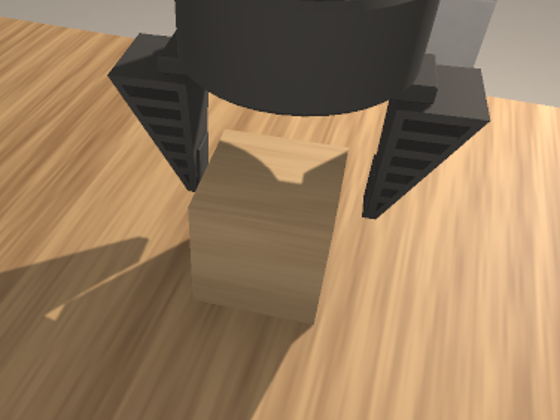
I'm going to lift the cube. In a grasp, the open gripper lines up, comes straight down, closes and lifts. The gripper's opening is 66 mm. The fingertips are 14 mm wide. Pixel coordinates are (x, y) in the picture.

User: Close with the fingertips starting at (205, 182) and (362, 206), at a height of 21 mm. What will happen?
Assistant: It's held firmly, and lifts cleanly.
